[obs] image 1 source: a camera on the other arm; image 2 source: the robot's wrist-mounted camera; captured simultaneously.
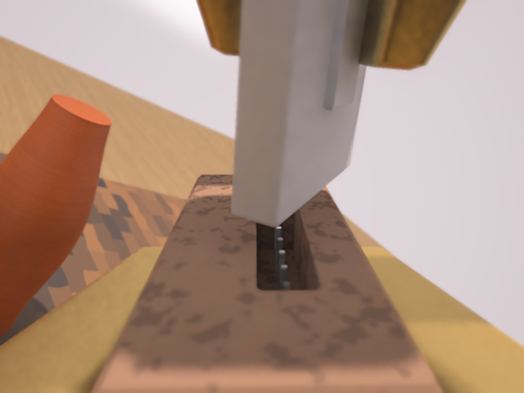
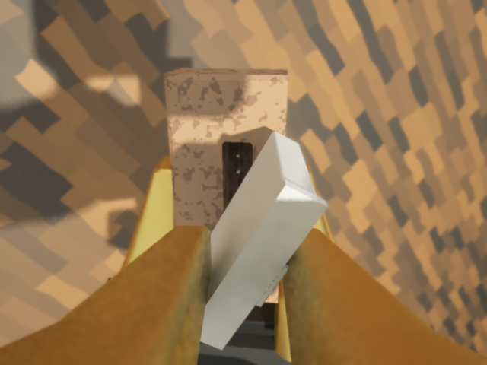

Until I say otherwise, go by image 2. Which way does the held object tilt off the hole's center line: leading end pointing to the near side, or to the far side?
Near side
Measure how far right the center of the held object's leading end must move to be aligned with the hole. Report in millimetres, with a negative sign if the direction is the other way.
-2
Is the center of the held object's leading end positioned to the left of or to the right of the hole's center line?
Right
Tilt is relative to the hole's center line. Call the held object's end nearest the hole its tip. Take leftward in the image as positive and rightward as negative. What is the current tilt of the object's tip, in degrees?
5°
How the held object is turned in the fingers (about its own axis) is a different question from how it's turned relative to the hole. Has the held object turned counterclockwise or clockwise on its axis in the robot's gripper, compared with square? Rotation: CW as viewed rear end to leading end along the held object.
Clockwise
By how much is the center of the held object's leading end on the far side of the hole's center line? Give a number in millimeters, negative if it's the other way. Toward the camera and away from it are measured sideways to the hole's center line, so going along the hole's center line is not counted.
-6
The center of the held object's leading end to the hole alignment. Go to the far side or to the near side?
Far side
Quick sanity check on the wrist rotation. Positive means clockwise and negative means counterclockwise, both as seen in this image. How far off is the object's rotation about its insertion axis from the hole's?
29°
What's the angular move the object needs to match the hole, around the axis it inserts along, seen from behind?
29 degrees counterclockwise
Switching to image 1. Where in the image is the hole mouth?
(280, 229)
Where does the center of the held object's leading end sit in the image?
(301, 185)
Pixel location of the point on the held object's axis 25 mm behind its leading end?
(323, 12)
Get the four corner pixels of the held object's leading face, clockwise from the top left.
(228, 215), (317, 159), (350, 166), (276, 229)
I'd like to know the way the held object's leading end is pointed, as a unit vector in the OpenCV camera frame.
[-0.08, 0.92, 0.37]
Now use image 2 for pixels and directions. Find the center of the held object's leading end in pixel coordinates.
(250, 195)
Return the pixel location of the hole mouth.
(237, 205)
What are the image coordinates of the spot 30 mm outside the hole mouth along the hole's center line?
(218, 278)
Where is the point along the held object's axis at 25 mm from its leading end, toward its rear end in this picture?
(250, 261)
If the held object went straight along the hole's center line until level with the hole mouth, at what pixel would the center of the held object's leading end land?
(252, 186)
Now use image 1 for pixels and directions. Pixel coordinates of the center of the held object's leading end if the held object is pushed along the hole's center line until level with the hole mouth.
(300, 216)
